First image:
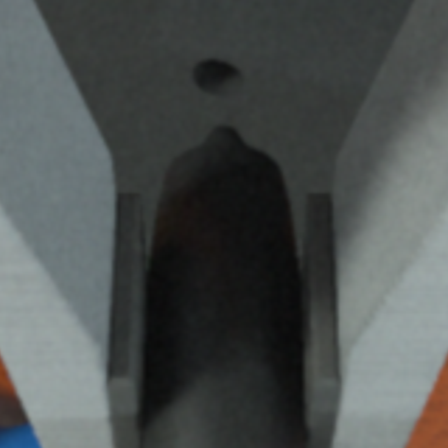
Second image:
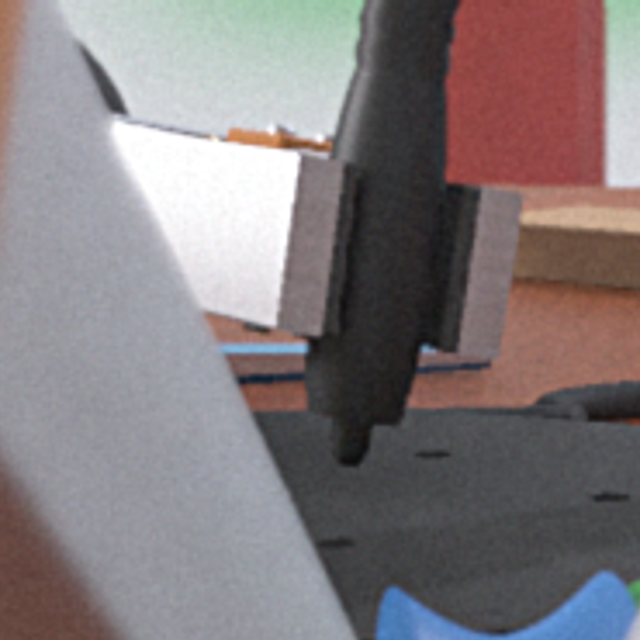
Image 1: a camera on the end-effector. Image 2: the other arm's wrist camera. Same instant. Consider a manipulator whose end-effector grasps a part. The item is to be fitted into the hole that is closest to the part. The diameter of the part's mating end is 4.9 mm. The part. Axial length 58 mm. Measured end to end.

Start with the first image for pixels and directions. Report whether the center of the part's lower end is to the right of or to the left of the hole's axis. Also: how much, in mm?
right, 2.1 mm

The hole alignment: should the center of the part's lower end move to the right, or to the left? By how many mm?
left, 2.1 mm

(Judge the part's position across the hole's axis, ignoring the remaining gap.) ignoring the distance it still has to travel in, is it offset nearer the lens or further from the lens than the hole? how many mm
nearer the lens, 2.3 mm

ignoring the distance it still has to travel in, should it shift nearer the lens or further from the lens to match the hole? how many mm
further from the lens, 2.3 mm

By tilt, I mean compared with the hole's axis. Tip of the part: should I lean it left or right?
Right.

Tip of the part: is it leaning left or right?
Left.

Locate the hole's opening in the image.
[217, 78]

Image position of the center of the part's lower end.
[224, 134]

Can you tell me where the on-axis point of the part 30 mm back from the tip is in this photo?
[224, 403]

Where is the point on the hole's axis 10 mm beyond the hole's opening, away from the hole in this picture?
[197, 152]

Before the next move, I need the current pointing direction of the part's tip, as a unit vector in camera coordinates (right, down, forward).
[0.00, -0.87, 0.50]

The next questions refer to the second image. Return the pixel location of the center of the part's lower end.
[347, 465]

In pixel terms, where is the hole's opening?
[340, 543]

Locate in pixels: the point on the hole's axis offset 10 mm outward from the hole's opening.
[336, 459]

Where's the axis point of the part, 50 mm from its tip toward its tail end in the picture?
[407, 24]

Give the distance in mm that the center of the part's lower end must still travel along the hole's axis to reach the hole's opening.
8.7 mm

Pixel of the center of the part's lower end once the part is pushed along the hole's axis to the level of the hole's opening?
[350, 537]

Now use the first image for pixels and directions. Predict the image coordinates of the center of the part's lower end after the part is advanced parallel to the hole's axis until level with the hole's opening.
[241, 69]

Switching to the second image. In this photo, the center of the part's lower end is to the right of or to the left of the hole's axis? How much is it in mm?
right, 1.2 mm

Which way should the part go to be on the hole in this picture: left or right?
left
